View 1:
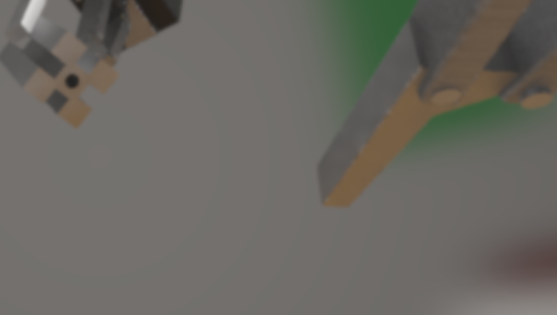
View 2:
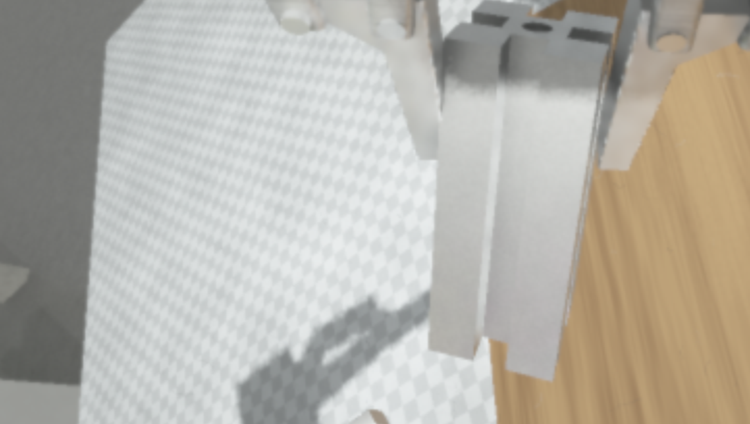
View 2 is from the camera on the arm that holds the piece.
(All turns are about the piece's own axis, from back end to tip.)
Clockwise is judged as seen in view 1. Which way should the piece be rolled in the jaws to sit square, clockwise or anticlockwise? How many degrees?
11° clockwise
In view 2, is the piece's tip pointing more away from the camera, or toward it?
Away
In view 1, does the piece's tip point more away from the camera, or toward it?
Toward
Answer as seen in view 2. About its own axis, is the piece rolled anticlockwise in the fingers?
No
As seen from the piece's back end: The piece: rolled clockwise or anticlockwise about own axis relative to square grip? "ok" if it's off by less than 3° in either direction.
Clockwise
